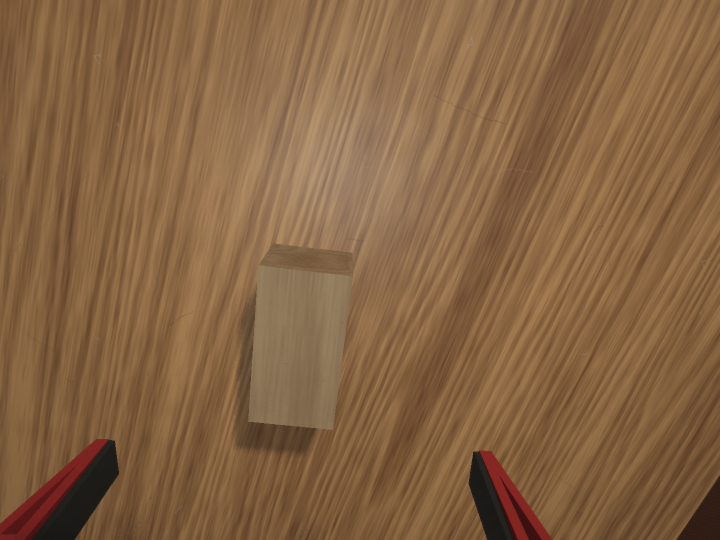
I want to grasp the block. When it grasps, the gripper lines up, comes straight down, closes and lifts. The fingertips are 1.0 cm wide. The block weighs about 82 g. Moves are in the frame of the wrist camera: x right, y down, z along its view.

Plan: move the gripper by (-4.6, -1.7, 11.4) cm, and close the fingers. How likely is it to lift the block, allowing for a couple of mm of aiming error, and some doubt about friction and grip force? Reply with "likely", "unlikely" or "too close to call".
unlikely

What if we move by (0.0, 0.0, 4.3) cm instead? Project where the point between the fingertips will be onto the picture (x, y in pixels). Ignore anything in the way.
(313, 409)

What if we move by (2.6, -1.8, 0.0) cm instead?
(401, 388)

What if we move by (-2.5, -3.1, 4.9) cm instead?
(246, 317)
